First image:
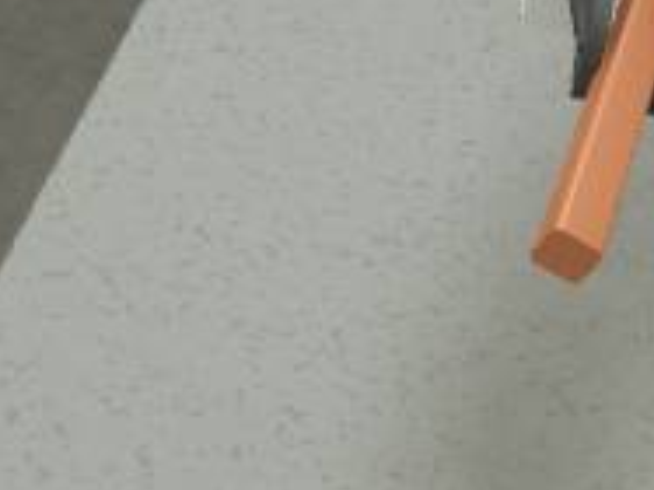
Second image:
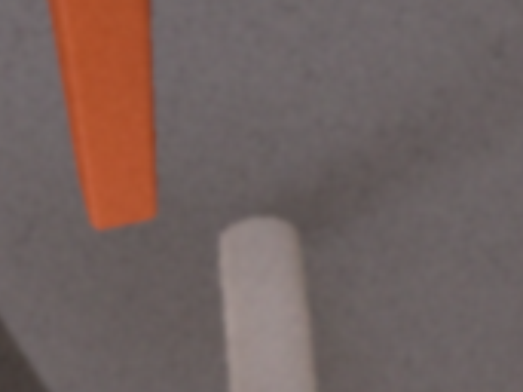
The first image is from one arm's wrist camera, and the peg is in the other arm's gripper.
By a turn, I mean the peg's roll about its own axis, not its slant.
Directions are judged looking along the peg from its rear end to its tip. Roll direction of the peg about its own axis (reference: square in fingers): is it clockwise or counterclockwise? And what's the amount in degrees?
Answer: 17° counterclockwise
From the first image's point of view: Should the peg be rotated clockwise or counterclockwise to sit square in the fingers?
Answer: counterclockwise
